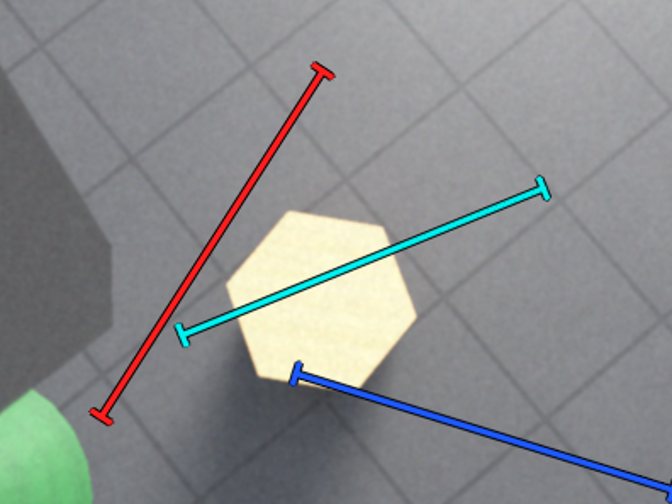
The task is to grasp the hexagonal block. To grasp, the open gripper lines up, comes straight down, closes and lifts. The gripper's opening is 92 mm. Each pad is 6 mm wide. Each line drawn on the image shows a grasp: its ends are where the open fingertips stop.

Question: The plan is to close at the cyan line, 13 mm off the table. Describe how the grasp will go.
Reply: It's held firmly, and lifts cleanly.
